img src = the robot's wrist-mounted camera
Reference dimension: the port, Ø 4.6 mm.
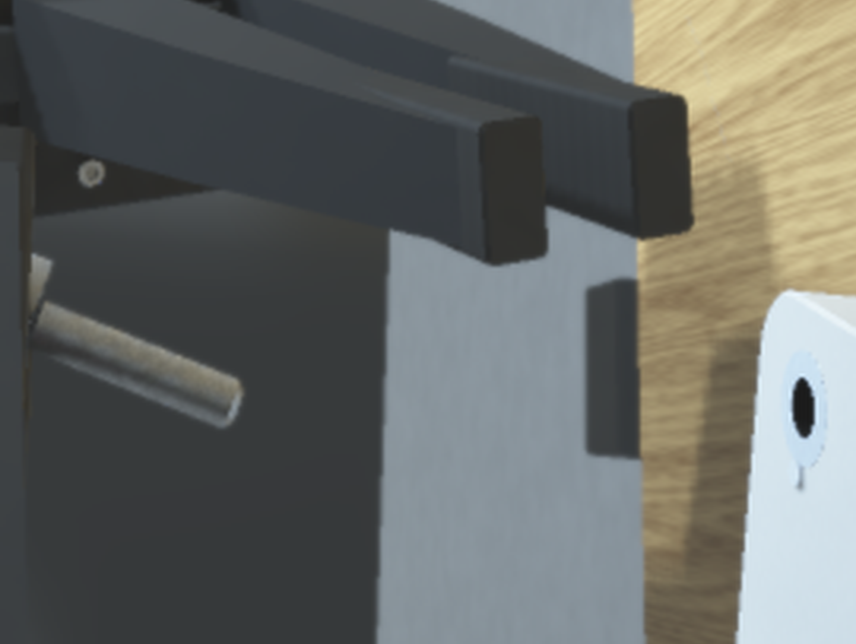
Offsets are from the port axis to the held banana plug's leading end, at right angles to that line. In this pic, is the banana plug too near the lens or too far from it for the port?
Too far
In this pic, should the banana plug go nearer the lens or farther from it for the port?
Nearer
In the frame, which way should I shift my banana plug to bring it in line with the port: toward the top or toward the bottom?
top
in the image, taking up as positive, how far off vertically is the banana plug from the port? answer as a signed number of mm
-4.2 mm
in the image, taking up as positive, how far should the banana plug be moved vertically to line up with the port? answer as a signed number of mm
+4.2 mm
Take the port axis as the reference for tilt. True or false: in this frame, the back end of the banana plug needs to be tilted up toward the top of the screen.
False
